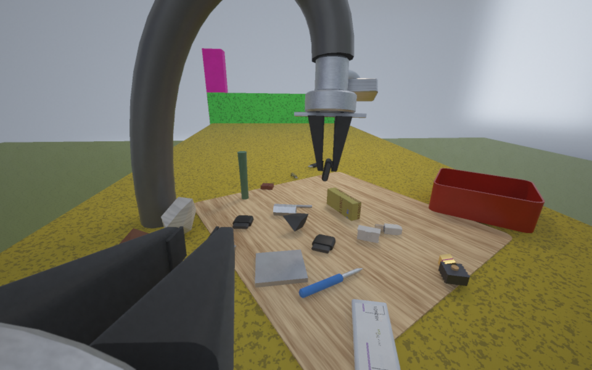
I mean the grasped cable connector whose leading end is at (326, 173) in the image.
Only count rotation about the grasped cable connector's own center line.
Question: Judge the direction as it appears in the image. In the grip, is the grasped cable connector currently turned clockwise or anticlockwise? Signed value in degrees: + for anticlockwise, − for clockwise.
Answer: -11

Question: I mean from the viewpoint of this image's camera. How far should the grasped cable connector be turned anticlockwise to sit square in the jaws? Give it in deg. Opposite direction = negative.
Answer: 11
